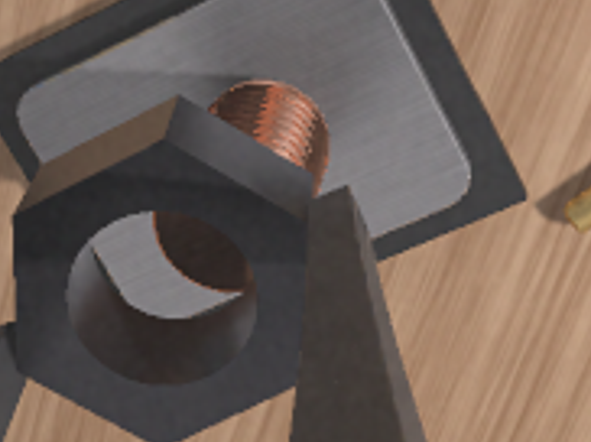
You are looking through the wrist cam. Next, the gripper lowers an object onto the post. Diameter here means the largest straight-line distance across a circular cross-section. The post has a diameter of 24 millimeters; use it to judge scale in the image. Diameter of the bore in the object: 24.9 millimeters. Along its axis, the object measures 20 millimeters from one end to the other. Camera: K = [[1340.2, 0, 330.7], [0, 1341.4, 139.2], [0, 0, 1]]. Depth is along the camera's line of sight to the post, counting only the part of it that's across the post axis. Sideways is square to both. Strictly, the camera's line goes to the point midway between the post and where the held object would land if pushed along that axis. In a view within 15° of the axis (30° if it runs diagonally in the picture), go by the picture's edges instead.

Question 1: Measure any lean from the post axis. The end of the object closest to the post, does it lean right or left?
It leans left.

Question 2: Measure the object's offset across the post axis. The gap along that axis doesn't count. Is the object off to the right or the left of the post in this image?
The left

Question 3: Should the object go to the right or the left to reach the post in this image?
The right

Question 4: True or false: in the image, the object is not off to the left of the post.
False

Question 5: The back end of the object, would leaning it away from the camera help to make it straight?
Yes

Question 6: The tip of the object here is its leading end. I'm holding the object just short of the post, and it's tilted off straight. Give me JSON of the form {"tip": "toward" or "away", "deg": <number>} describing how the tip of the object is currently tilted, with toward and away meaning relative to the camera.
{"tip": "away", "deg": 5.7}

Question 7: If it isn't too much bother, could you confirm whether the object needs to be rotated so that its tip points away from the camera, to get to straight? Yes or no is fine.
No
